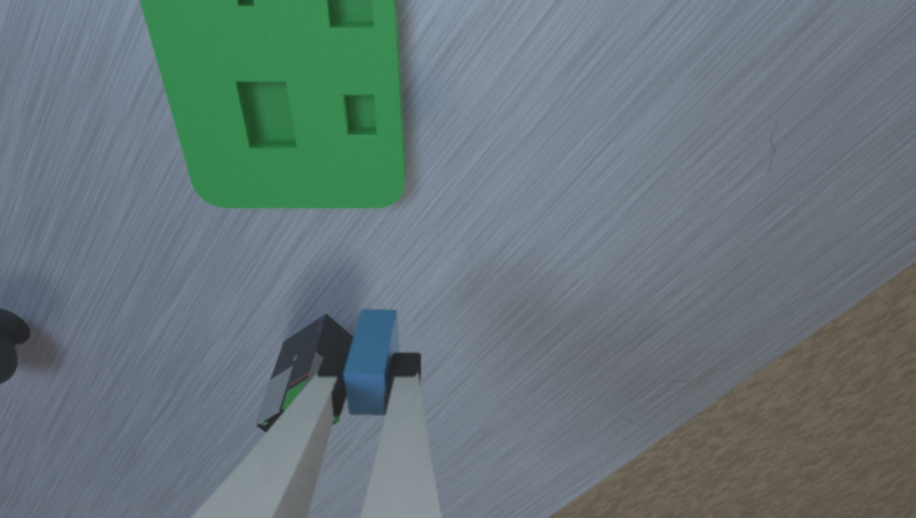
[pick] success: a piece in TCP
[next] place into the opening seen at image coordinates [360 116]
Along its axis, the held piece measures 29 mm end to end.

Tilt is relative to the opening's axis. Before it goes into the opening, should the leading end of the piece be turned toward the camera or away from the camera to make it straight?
toward
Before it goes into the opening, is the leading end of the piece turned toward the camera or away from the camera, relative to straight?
away
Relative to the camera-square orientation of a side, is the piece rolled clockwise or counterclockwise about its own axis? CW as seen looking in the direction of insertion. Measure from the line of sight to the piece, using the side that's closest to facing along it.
Counterclockwise
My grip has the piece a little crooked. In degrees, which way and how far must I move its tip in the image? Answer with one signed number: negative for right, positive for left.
3°
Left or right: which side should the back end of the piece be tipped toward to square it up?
Right
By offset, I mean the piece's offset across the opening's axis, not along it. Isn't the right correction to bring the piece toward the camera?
Yes
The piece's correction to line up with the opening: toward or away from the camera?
Toward
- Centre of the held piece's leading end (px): (381, 329)
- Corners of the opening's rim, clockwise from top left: (344, 96), (373, 96), (376, 135), (348, 135)
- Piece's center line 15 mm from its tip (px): (373, 360)
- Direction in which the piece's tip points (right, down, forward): [0.03, -0.53, 0.84]
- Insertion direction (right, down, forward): [0.00, -0.57, 0.82]
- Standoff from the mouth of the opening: 8.16 cm
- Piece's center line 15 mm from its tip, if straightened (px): (375, 362)
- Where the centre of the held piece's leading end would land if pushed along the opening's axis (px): (400, 203)
